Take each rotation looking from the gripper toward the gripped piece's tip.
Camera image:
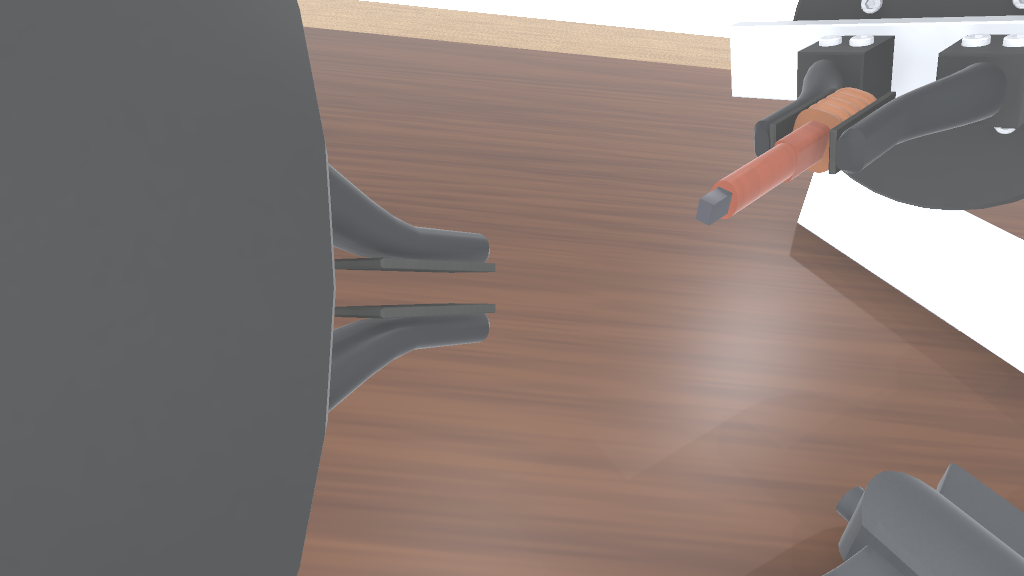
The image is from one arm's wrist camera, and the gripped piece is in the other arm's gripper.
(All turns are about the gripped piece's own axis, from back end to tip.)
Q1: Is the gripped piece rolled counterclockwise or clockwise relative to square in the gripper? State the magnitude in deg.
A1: Counterclockwise, 16 degrees
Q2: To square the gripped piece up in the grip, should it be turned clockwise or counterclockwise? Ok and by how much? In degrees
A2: Clockwise, 16 degrees
